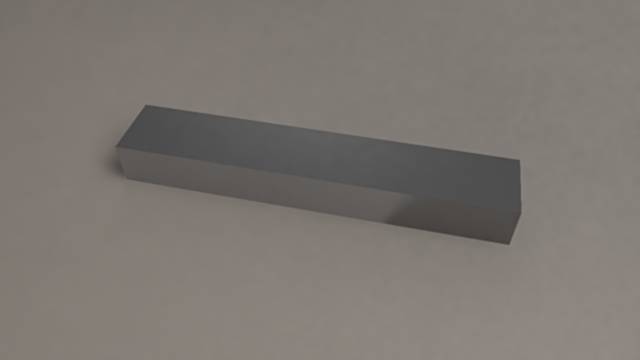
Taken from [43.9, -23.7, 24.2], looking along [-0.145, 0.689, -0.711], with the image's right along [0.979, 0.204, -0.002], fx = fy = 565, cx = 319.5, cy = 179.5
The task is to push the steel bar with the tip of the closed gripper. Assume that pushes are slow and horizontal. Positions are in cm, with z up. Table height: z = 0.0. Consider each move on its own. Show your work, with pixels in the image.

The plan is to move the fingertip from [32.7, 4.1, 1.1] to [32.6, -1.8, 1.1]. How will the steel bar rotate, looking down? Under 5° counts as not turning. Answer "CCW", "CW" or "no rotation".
Center of mass: [315, 170]
Path: [240, 108] to [207, 169]
Looking along the push, its line passes 6.2 cm right of the center of mass.
Pushing on the right turns it counterclockwise.
Answer: CCW

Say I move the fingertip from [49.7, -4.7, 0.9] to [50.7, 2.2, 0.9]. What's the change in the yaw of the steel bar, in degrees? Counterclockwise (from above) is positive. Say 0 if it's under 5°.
Center of mass: [315, 170]
Path: [508, 257] to [523, 168]
Looking along the push, its line passes 11.3 cm right of the center of mass.
Pushing on the right turns it counterclockwise.
Answer: 16
